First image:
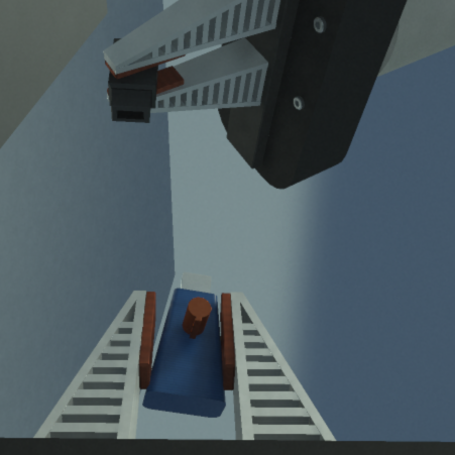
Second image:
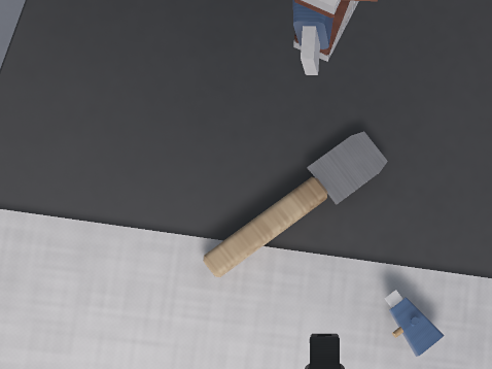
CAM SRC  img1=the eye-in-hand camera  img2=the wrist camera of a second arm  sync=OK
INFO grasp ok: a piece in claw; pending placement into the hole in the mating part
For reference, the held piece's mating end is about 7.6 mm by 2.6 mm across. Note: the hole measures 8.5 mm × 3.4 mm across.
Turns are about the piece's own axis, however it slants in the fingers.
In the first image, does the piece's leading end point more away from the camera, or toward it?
away
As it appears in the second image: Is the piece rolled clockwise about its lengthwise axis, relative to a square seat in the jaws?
no
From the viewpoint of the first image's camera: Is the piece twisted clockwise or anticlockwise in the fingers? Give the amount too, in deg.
clockwise, 8.6°
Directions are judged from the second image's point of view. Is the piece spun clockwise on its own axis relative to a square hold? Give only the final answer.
no
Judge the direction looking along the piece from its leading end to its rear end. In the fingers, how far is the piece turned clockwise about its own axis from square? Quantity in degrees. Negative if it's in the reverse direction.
-8.6
